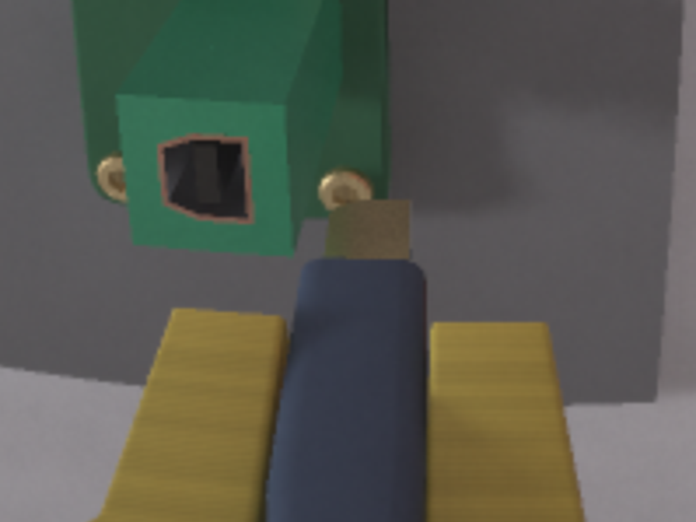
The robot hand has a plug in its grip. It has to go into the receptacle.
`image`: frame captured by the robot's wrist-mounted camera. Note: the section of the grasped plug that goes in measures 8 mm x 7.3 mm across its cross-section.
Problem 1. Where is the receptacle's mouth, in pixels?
[205, 178]
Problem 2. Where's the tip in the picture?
[371, 232]
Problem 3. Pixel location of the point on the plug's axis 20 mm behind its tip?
[360, 374]
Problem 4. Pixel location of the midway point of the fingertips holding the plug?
[364, 370]
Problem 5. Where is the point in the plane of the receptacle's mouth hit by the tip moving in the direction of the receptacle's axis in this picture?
[373, 222]
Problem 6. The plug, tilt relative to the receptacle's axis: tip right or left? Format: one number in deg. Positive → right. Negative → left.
-3
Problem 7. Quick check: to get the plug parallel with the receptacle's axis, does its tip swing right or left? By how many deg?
3° right
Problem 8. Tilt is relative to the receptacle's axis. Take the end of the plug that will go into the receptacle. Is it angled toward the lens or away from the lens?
Toward the lens
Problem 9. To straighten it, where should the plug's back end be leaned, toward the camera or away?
It should be leaned toward the camera.
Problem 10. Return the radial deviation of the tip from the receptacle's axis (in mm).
16.2
